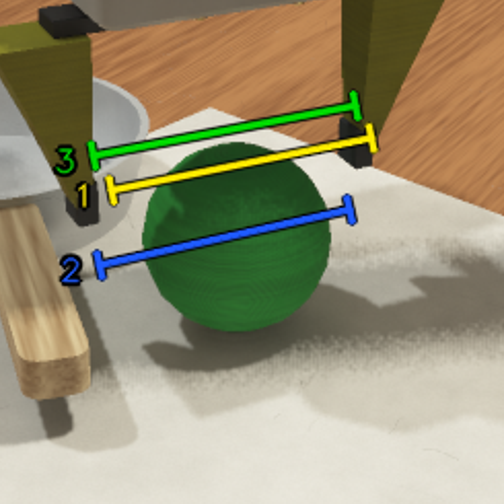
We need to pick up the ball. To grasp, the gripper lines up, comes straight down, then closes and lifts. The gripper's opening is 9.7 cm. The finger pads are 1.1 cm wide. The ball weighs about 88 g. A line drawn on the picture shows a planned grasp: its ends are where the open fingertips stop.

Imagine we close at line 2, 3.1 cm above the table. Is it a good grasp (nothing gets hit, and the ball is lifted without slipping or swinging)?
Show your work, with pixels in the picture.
Open fingertips: (99, 265) and (349, 209)
Way in: clear.
The fingers overlap it by 3.5 cm from their tips.
Width at the pads: 6.5 cm
Once gripped, the pads press on it head-on.
Weight: about 88 g
Center of mass: (236, 237), 0.5 cm horizontally from the middle of where it's gripped
The pads can hold that.
Answer: Yes.
